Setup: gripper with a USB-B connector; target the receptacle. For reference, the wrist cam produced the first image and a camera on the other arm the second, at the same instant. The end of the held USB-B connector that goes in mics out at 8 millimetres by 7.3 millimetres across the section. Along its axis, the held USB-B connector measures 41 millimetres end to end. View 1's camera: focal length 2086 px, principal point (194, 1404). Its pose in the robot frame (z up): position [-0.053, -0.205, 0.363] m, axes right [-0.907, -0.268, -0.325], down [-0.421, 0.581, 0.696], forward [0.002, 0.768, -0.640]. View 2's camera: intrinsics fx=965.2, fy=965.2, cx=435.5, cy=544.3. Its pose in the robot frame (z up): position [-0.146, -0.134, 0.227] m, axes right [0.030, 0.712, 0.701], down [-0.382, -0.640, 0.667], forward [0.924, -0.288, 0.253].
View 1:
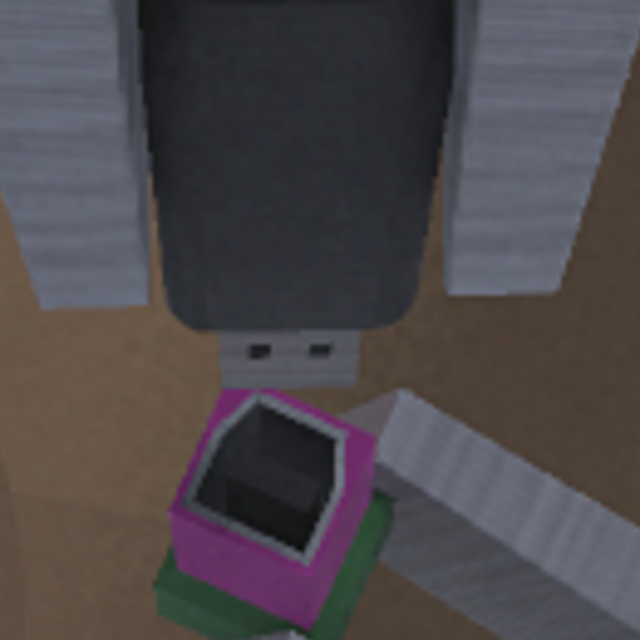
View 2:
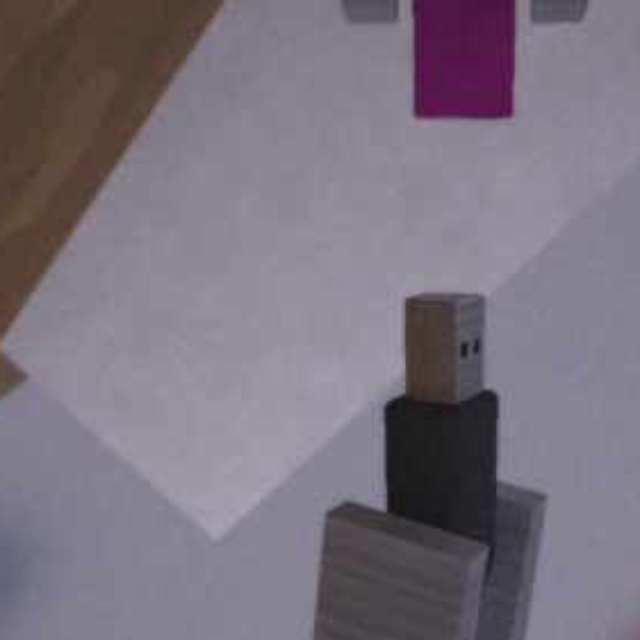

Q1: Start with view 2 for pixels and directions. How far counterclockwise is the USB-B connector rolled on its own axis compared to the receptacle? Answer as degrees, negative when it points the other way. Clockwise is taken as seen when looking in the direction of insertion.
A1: +26
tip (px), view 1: (287, 326)
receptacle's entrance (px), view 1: (272, 474)
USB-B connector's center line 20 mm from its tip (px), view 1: (292, 159)
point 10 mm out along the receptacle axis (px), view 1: (271, 419)
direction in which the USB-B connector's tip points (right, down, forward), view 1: [0.03, -0.09, 1.00]
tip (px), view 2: (442, 296)
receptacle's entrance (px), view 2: (463, 117)
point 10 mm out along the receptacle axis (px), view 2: (462, 213)
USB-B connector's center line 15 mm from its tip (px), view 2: (442, 421)
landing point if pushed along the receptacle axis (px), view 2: (443, 117)
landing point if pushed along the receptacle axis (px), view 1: (287, 444)
